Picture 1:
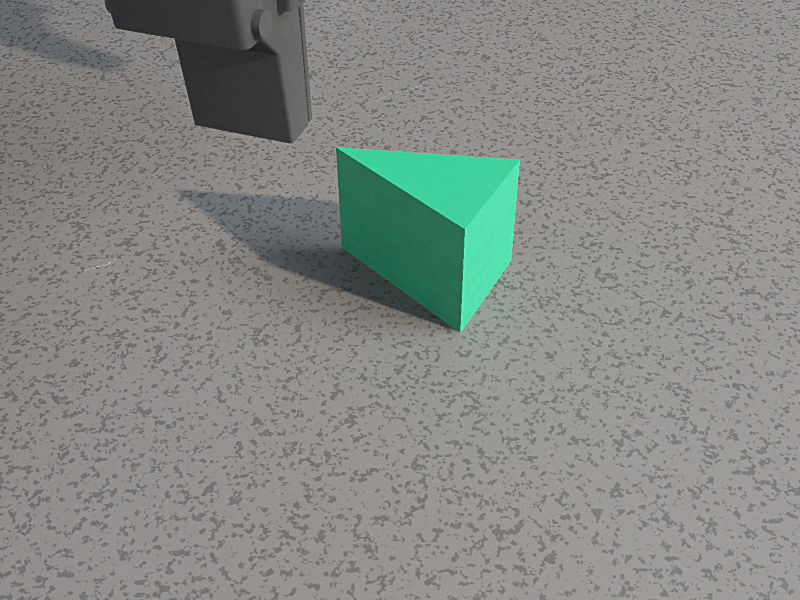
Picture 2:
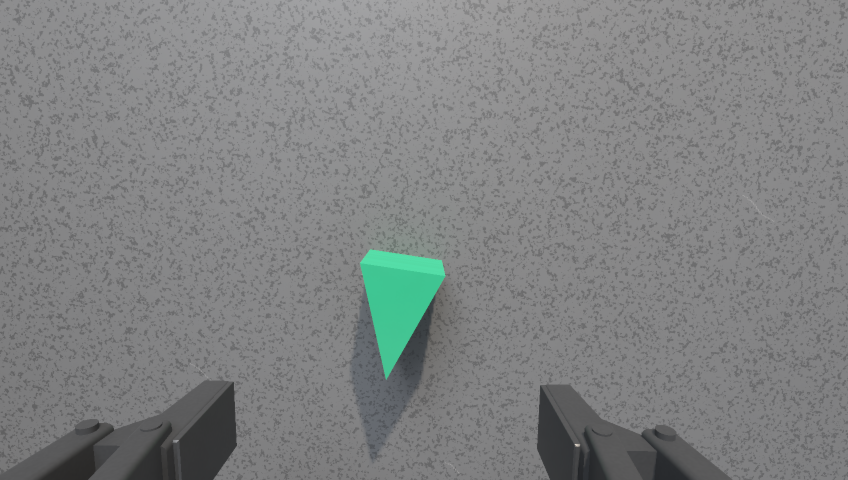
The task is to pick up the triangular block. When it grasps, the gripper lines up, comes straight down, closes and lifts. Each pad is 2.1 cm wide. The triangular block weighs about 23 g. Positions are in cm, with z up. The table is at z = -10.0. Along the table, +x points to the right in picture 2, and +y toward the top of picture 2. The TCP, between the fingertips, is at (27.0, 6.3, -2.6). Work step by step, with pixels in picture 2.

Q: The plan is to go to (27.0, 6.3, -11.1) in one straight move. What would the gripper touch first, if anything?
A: Path of the gripper's tip: (387, 415) to (400, 325)
Height above the table: 7.4 cm to -1.1 cm
After 7.4 cm, a finger hits the table at (499, 354).
Answer: The table
